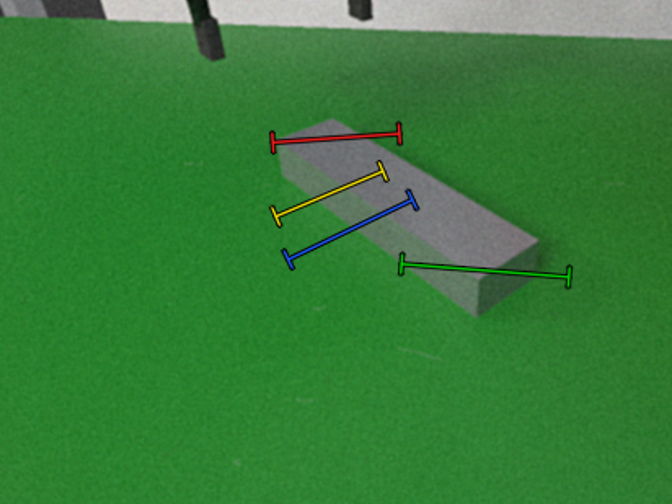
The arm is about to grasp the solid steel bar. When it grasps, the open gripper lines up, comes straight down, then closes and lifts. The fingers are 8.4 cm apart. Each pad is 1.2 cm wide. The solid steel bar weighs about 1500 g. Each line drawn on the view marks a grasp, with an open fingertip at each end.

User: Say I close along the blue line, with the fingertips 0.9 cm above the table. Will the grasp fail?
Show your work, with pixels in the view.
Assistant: Open fingertips: (288, 259) and (412, 199)
Way in: a finger hits the solid steel bar at (420, 180).
Answer: Yes.
